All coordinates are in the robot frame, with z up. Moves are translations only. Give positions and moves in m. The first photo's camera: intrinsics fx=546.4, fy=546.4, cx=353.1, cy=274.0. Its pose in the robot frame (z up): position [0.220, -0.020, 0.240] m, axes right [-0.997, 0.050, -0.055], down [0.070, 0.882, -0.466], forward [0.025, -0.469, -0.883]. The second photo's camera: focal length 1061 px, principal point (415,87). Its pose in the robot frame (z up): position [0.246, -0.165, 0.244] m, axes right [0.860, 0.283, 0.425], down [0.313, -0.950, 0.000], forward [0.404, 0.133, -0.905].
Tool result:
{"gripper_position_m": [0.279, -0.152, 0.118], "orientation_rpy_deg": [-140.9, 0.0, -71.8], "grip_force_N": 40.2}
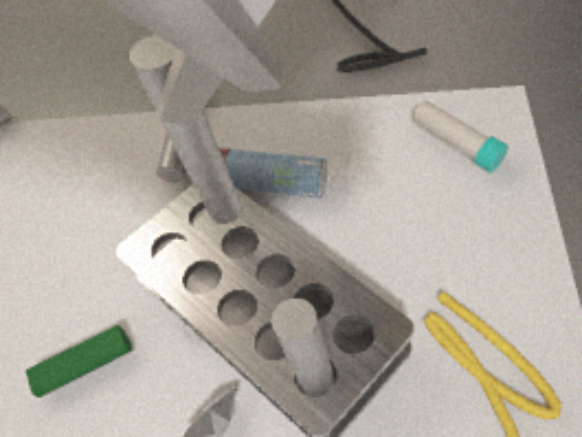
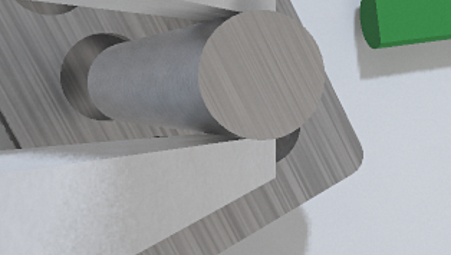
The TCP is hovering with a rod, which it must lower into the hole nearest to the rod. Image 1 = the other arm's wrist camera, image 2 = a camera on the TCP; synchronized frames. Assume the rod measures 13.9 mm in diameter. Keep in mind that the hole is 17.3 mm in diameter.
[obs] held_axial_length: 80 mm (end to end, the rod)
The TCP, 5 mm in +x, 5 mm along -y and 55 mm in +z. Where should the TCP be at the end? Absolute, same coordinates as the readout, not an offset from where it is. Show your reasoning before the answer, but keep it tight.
Now at [0.279, -0.152, 0.118]
Move by [0.005, -0.005, 0.055]
x: 0.279 + 0.005 = 0.284
y: -0.152 - 0.005 = -0.157
z: 0.118 + 0.055 = 0.173
Final answer: [0.284, -0.157, 0.173]

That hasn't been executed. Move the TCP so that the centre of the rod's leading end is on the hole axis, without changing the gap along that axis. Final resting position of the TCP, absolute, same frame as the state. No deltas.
[0.279, -0.151, 0.118]
